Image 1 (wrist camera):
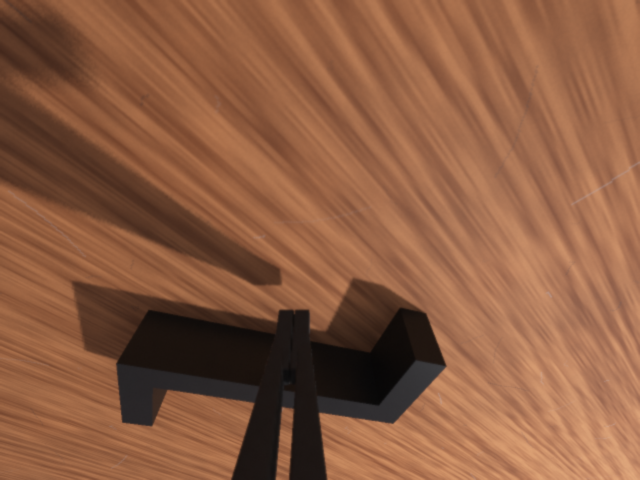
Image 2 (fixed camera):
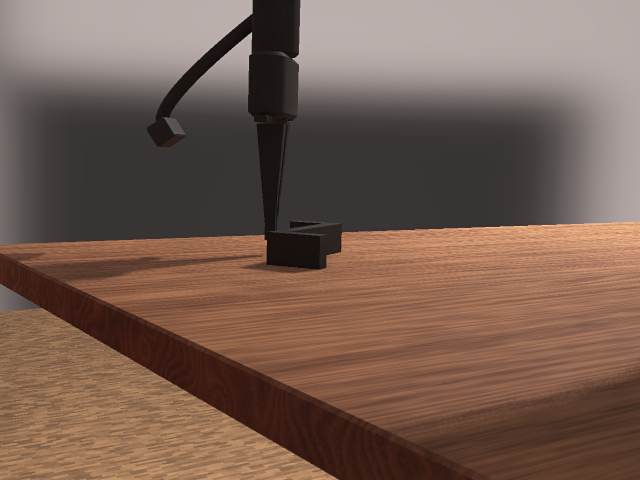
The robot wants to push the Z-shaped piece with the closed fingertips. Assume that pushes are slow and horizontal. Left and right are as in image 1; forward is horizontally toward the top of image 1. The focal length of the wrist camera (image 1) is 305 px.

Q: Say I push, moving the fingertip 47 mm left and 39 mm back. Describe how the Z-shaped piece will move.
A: It slides, and turns counterclockwise by about 15° (seen from above).

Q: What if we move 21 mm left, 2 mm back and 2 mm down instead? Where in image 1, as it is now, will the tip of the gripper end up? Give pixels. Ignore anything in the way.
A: (249, 317)
